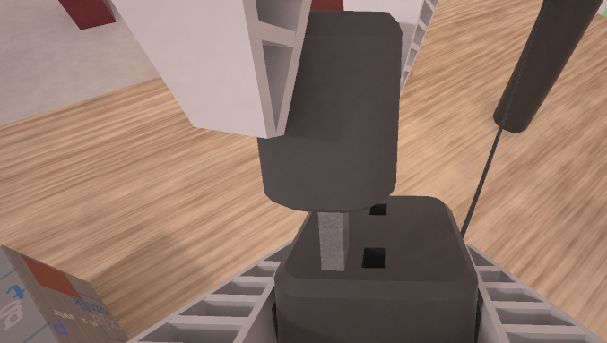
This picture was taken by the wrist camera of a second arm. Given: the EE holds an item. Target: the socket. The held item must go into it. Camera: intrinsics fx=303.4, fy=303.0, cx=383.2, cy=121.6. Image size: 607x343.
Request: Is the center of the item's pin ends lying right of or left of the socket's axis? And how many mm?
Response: Left, 7.4 mm

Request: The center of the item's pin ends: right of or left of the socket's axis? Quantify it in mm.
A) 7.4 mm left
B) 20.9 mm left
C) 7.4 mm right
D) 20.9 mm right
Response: A

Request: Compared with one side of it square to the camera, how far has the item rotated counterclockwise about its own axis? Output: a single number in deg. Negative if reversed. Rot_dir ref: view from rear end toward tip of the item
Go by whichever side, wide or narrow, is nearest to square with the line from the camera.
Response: -9

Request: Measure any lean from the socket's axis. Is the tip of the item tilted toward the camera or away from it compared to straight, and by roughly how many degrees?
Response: Away from the camera, 10°

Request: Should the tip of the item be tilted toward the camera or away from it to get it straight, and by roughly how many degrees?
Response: Toward the camera, 10°

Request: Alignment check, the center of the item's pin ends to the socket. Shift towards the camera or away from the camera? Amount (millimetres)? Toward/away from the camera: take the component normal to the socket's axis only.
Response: Away, 7.5 mm

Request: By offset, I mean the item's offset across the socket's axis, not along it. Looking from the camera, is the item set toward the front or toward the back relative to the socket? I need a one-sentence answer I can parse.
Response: It is set toward the front.

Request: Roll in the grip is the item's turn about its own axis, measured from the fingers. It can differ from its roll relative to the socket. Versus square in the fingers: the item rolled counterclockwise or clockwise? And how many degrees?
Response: Counterclockwise, 17°
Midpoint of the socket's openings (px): (376, 229)
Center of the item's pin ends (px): (344, 220)
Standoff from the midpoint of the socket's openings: 7.0 mm
